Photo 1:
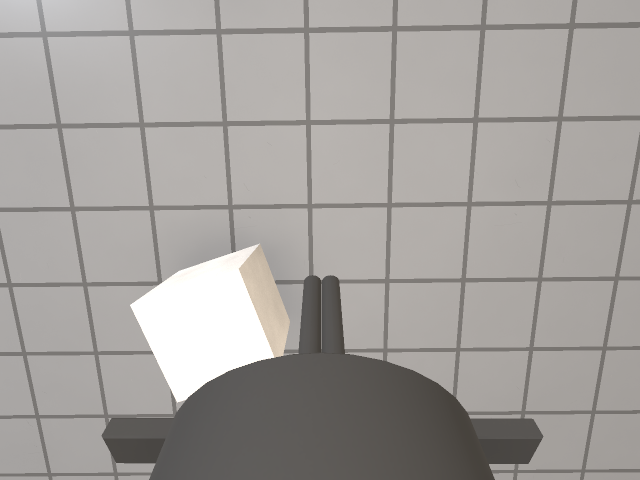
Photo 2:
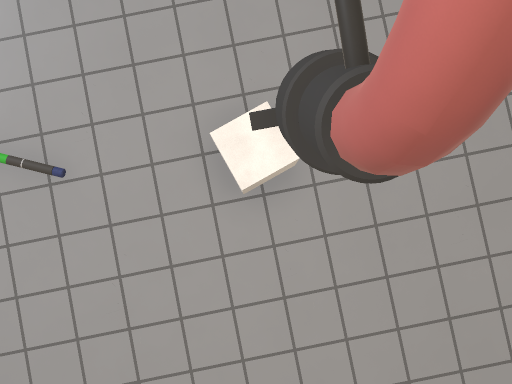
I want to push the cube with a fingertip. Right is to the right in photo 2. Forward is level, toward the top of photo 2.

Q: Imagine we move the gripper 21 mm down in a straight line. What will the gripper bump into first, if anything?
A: Nothing
